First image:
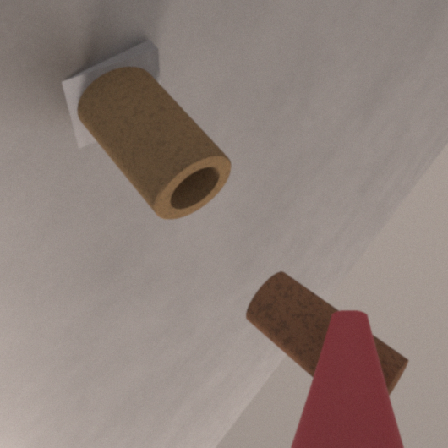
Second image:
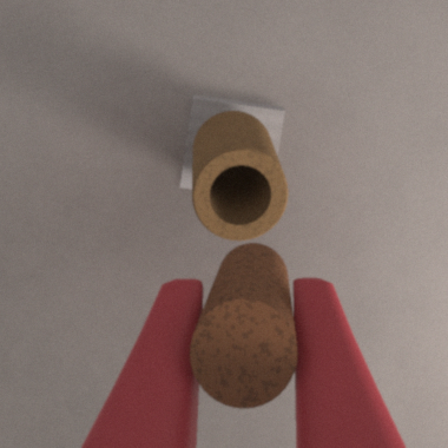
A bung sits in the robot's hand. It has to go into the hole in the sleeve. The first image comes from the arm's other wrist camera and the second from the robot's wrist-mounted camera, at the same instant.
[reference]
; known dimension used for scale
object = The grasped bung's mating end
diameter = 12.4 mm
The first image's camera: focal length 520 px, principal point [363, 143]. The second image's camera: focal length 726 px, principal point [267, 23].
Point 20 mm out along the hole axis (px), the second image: [247, 235]
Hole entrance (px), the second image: [240, 195]
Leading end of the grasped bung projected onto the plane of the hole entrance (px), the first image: [182, 197]
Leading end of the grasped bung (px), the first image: [266, 295]
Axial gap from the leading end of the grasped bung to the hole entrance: 29 mm
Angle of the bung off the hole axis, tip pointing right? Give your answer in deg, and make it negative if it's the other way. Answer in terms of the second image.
+5.0
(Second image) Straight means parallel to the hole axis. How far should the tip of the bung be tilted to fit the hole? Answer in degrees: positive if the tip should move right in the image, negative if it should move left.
-5.0°
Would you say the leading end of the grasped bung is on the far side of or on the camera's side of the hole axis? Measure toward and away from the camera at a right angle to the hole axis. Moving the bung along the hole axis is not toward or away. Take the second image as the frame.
Far side
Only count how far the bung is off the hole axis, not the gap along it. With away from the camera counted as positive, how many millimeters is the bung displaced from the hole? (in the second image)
3 mm
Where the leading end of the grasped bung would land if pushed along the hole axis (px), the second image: [241, 211]
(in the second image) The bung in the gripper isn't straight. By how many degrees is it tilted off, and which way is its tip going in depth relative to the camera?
10.1°, tip away from the camera
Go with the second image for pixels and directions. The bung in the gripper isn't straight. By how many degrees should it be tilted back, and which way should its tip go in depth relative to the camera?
10.1°, tip toward the camera
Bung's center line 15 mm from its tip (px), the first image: [324, 341]
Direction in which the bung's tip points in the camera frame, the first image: [-0.81, -0.48, 0.35]
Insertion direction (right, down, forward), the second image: [-0.10, -0.11, 0.99]
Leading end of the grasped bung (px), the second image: [253, 278]
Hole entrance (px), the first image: [195, 188]
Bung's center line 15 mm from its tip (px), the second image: [248, 310]
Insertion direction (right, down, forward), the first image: [-0.69, -0.64, 0.34]
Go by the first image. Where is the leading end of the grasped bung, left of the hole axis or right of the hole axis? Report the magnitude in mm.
3 mm left
